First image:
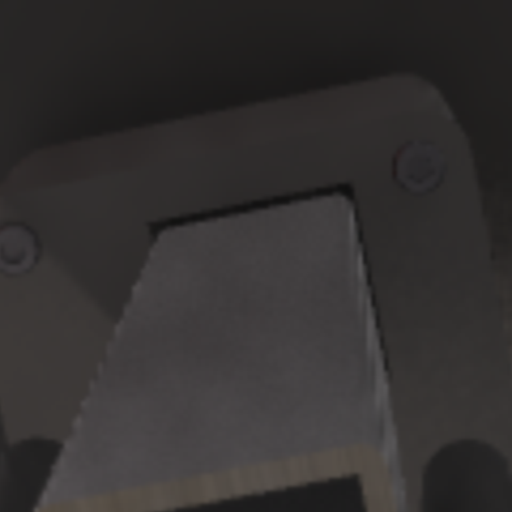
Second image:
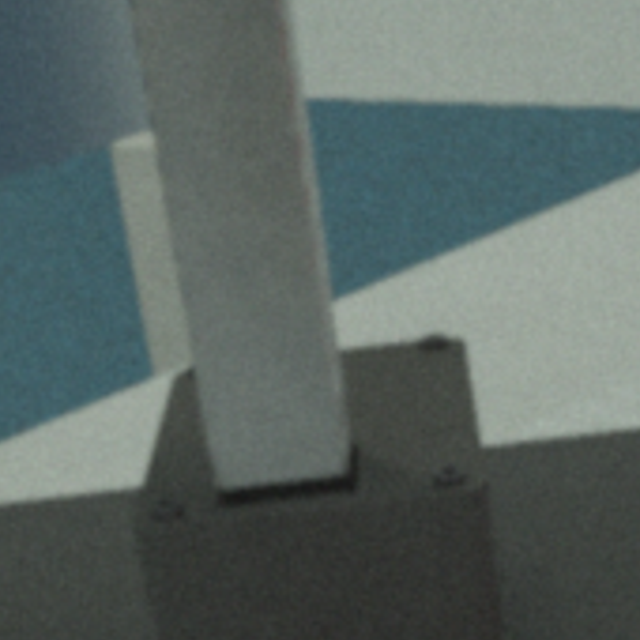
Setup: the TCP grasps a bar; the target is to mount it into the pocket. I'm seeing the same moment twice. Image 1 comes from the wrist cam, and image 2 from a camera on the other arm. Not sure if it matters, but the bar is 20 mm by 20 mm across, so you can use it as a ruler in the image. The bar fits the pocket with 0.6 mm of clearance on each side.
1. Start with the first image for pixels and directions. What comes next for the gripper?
It's lined up and straight, so guide it straight in.
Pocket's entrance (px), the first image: [270, 302]
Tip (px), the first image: [271, 307]
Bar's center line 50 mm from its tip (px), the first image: [259, 432]
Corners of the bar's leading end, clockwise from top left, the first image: [153, 231], [349, 191], [387, 383], [195, 420]
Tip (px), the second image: [284, 457]
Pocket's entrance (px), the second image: [288, 475]
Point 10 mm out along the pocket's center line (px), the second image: [277, 411]
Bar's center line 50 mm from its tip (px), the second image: [228, 105]
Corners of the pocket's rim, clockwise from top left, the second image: [223, 460], [357, 444], [356, 491], [214, 508]
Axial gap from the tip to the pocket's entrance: 0.003 m
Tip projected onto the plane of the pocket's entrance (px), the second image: [287, 475]
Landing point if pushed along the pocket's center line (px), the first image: [271, 302]
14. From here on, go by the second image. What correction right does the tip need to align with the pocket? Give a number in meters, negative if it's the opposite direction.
0.000
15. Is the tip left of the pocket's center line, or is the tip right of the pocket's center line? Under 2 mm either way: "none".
none
